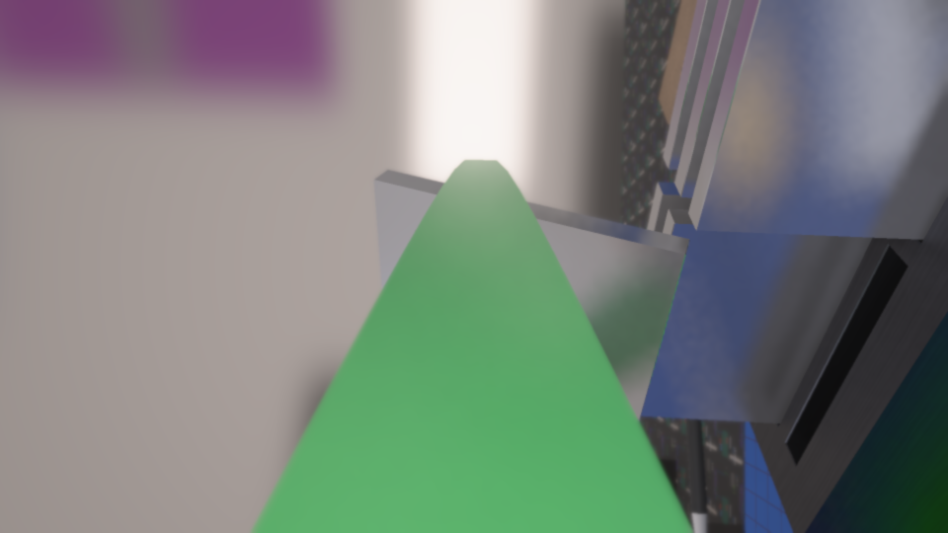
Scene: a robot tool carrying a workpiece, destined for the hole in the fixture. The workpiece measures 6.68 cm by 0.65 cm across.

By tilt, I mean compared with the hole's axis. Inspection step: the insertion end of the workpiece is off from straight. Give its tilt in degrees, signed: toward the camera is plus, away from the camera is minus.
14.9°
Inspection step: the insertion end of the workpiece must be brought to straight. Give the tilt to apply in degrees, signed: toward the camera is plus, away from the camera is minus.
-14.9°
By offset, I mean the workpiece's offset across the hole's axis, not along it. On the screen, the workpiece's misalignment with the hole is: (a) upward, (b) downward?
(b) downward
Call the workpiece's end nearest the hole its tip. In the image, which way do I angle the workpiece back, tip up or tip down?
Tip up
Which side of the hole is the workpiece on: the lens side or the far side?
the lens side
